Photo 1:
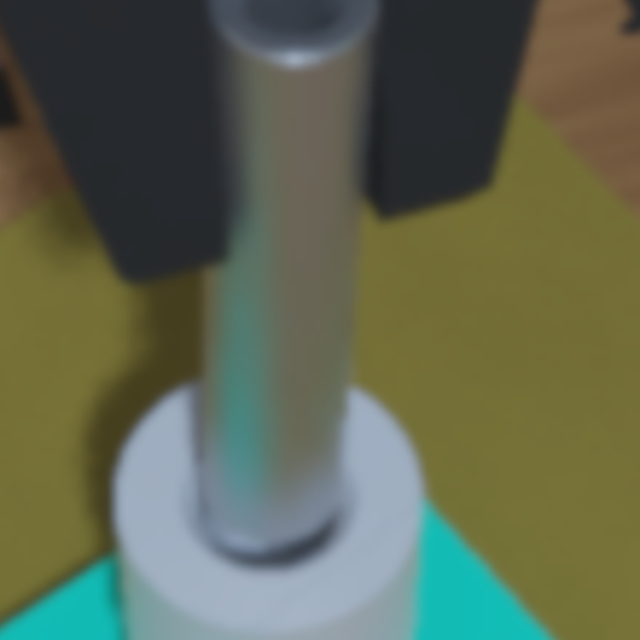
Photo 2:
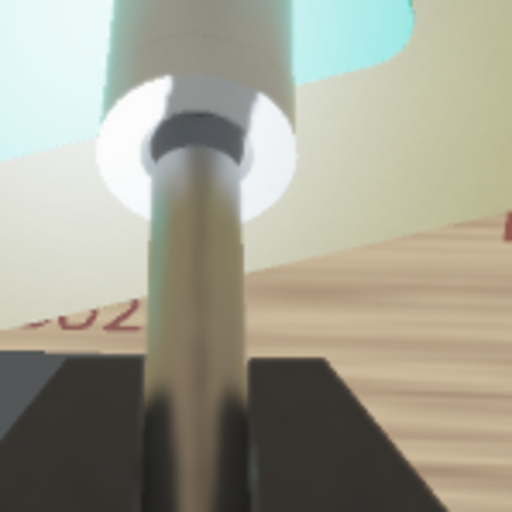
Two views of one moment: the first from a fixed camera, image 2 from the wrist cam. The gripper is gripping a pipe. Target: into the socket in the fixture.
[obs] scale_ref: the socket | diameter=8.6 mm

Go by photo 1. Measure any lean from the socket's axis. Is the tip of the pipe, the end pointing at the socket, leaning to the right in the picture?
No
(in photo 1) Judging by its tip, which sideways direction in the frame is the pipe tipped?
Left
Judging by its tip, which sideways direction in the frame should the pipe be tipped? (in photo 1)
Right
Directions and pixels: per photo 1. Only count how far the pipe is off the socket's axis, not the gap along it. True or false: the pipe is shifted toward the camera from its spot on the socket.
True
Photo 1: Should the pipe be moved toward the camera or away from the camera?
away from the camera
